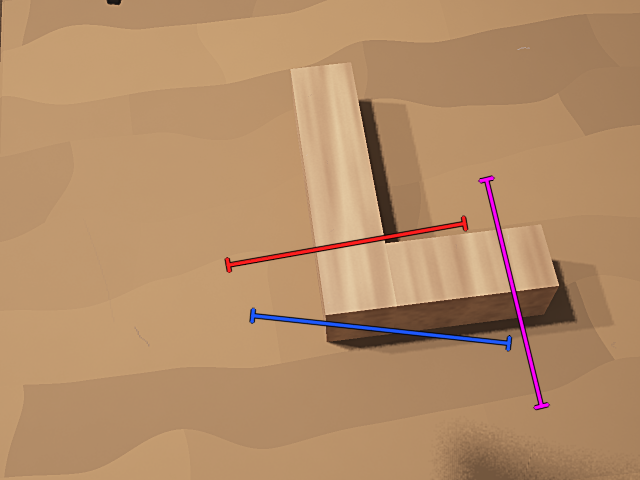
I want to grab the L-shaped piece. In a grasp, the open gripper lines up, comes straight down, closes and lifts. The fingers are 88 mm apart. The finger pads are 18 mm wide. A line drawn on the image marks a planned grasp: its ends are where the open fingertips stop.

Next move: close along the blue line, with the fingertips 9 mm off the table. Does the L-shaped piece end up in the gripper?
No.

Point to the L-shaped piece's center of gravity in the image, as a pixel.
(381, 223)
